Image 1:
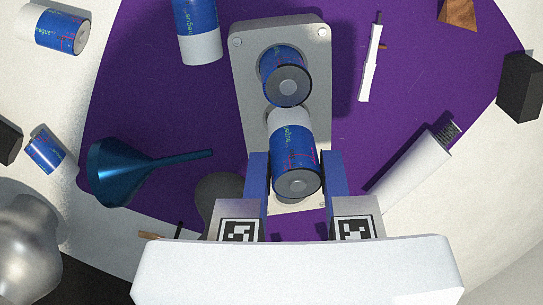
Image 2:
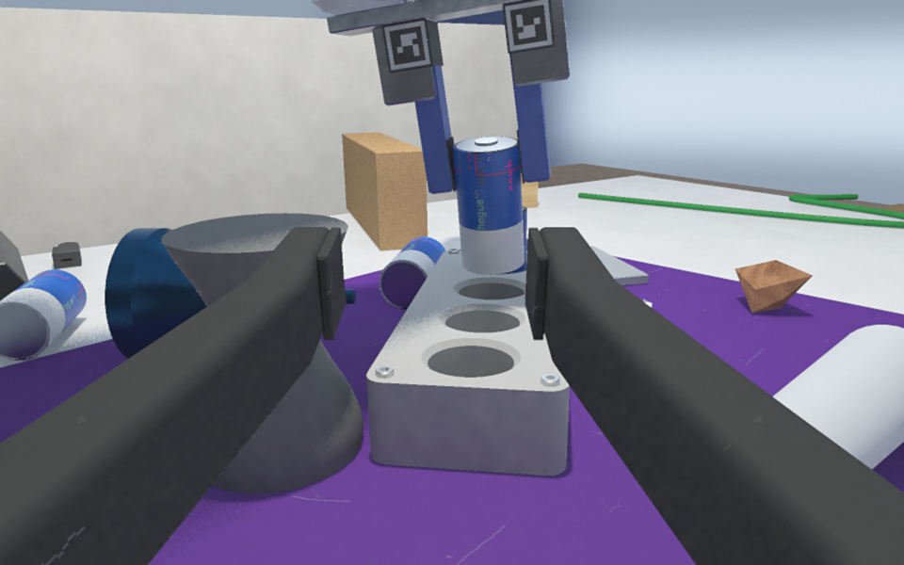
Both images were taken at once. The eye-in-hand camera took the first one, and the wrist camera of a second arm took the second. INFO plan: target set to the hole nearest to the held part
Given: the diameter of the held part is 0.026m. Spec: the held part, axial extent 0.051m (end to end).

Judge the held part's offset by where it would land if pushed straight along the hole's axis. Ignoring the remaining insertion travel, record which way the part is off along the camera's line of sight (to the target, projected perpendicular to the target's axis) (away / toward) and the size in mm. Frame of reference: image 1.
Toward, 4.7 mm
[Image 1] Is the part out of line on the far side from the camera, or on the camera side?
On the camera side, 4.7 mm.
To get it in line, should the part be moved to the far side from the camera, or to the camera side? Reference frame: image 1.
To the far side from the camera, 4.7 mm.
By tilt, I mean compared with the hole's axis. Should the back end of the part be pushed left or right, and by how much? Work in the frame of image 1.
Right, 4°
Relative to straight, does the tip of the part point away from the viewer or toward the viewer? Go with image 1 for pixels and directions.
toward
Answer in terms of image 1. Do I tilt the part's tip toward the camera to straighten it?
No.
